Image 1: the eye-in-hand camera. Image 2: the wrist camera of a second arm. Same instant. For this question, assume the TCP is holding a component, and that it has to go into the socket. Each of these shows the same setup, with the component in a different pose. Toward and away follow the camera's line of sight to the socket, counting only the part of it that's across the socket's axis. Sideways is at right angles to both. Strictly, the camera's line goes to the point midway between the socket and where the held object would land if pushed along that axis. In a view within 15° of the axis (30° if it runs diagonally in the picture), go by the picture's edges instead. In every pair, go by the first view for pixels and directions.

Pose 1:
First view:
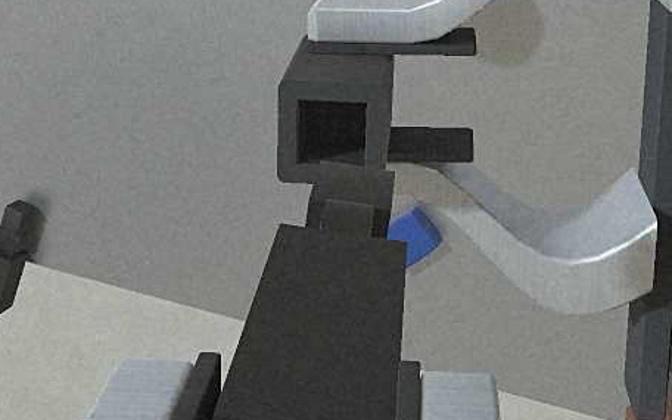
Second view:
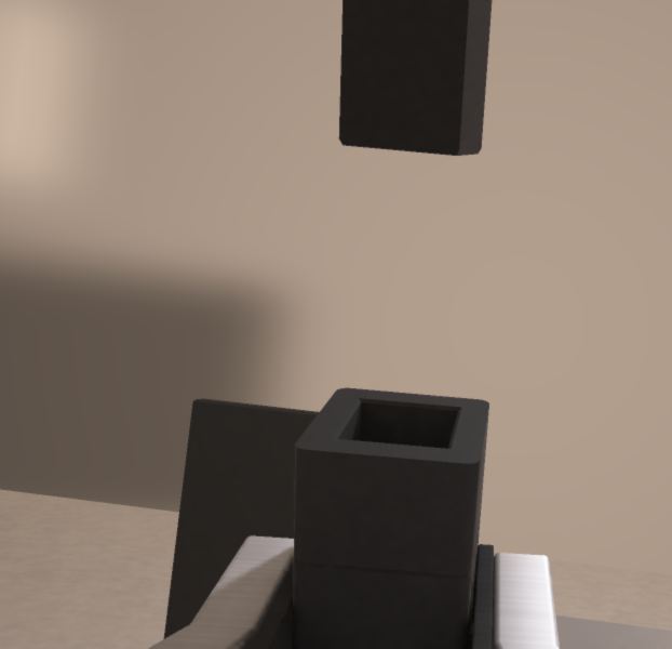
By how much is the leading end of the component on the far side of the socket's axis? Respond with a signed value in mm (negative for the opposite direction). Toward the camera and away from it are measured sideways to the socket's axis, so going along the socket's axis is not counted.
-1.8
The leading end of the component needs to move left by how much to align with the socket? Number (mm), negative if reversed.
5.2
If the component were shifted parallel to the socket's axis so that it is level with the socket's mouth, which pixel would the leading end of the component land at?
(365, 131)

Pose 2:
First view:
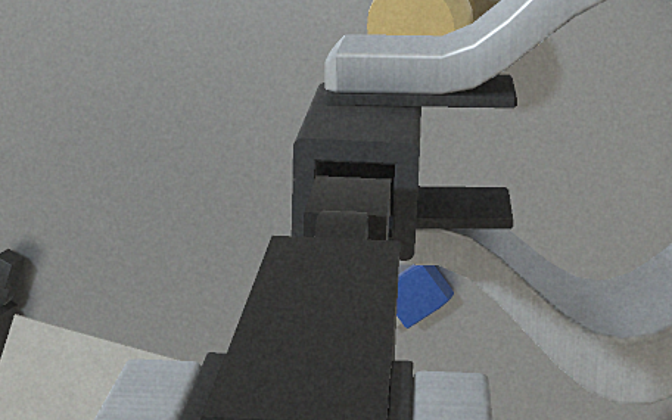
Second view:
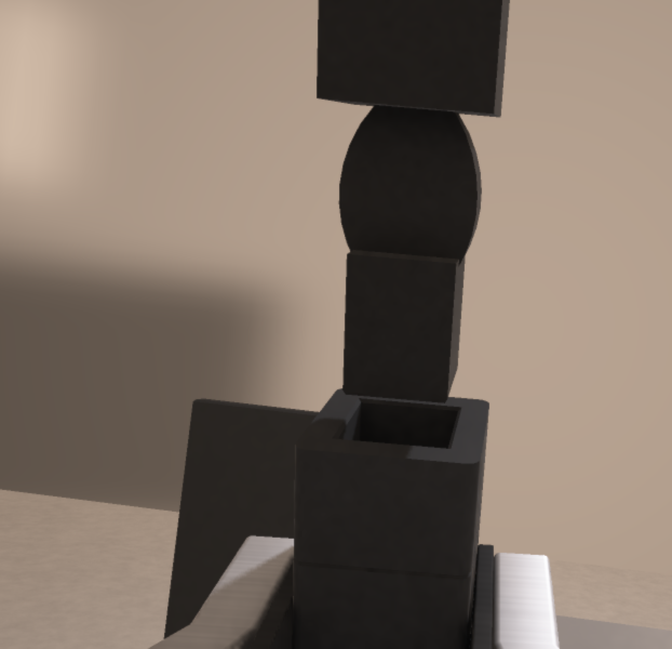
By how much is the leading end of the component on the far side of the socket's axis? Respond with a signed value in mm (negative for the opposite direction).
0.0
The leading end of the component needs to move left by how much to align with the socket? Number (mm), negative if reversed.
0.0
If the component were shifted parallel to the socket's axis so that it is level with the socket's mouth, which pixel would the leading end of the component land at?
(354, 200)

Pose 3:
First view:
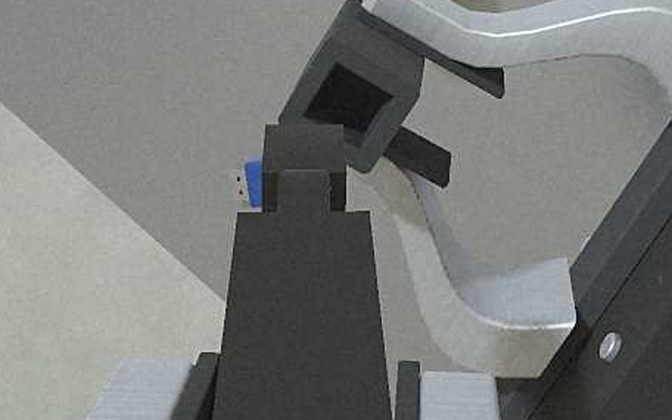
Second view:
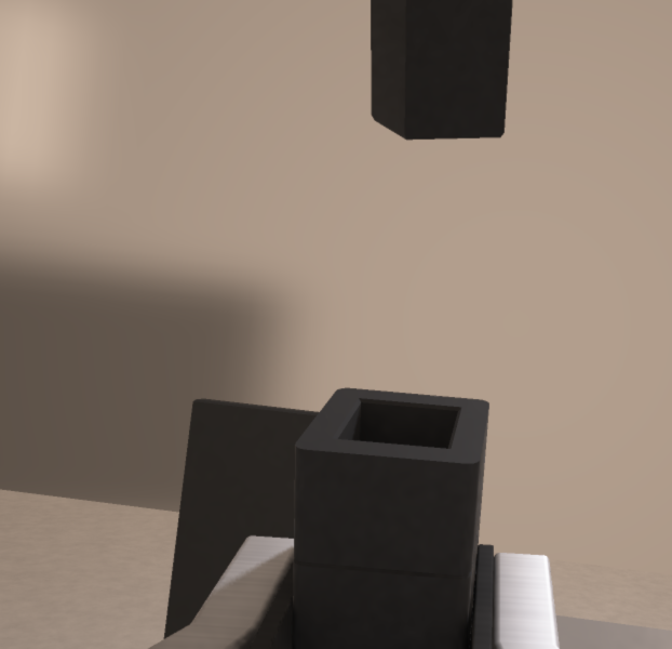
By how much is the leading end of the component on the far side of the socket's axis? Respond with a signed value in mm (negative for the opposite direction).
-2.1
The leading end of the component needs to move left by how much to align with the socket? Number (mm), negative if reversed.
-3.4
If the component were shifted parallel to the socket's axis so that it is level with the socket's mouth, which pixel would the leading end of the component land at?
(332, 88)

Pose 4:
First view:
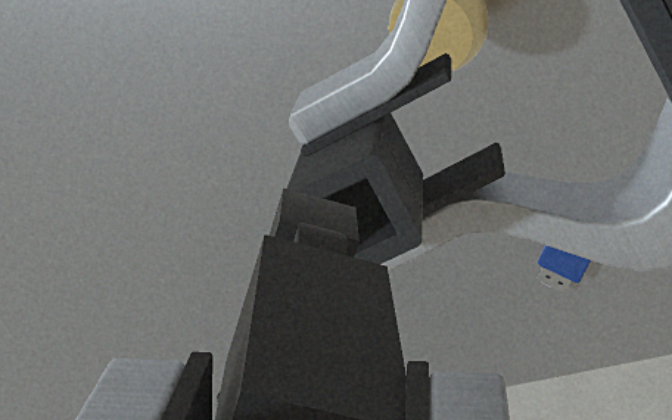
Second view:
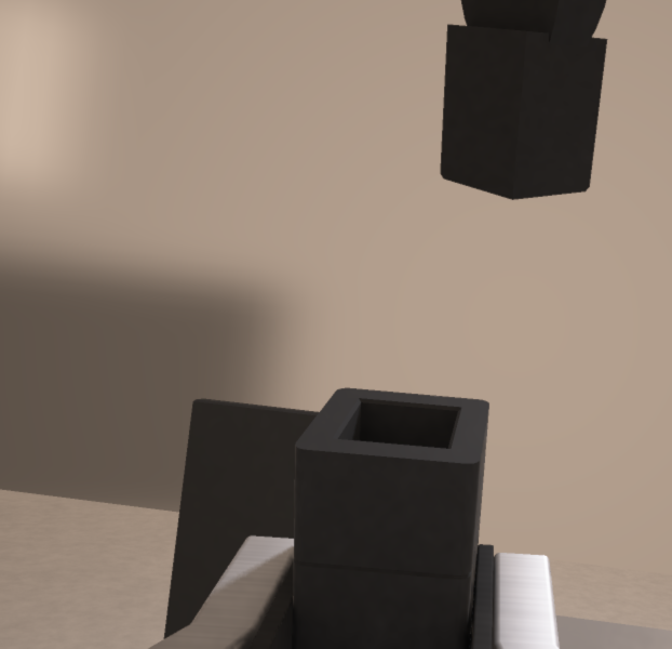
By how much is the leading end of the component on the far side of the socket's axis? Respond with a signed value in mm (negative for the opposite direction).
-7.7
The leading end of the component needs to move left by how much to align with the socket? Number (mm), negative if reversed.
-5.9
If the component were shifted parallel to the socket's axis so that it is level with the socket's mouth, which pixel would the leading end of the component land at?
(326, 169)

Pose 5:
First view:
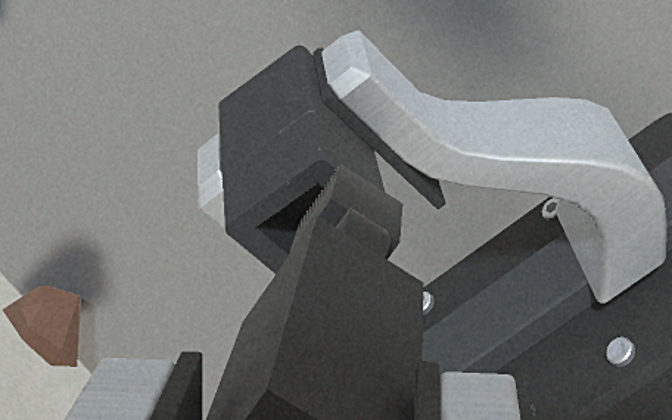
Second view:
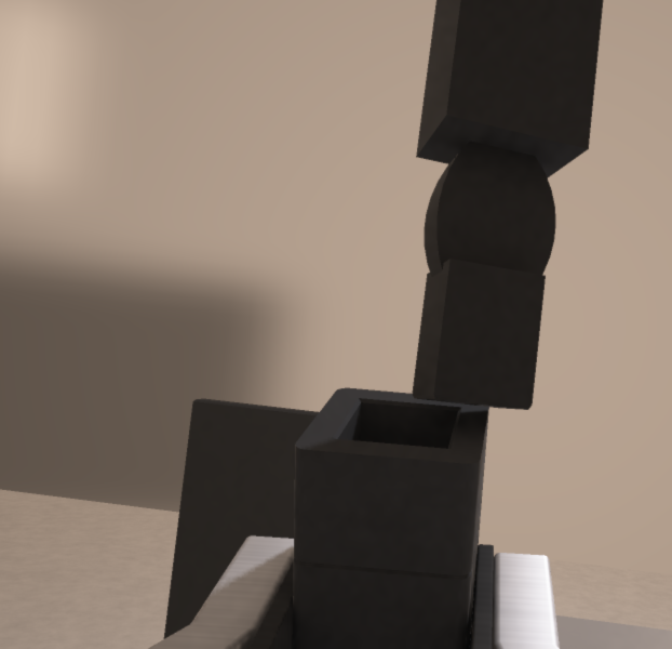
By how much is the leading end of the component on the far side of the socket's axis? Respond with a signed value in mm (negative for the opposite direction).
-3.7
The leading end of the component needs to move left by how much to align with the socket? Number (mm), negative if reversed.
5.7
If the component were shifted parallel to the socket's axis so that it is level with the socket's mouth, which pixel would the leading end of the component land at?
(349, 200)

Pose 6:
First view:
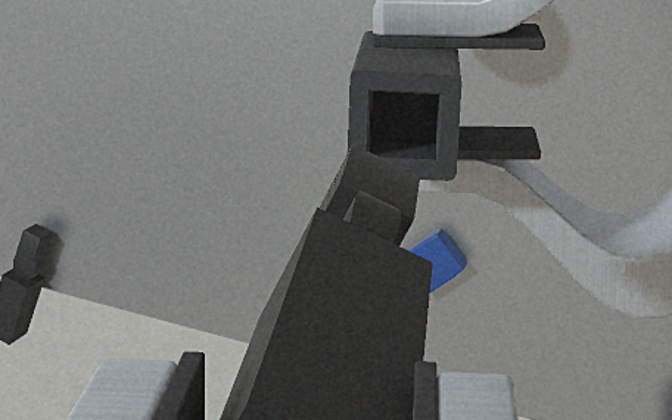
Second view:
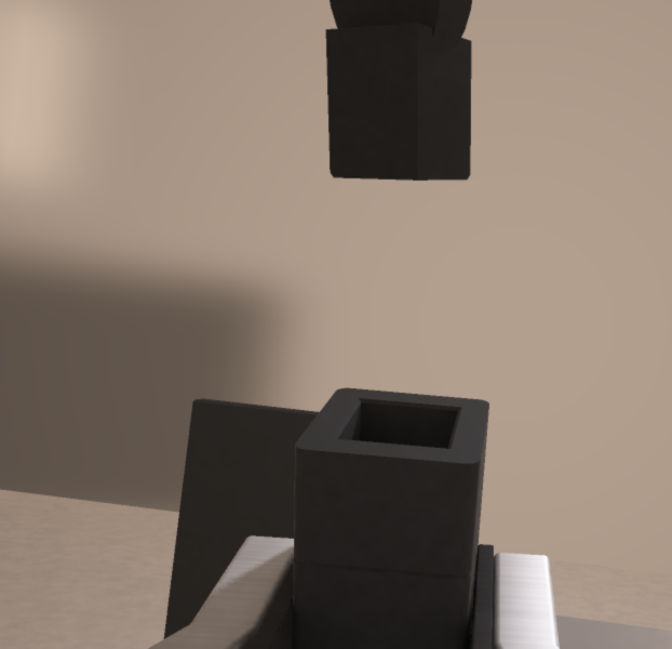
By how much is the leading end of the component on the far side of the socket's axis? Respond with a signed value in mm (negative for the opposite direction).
2.0
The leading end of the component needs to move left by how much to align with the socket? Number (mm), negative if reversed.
-3.6
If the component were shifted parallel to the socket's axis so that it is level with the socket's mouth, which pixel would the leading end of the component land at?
(379, 135)
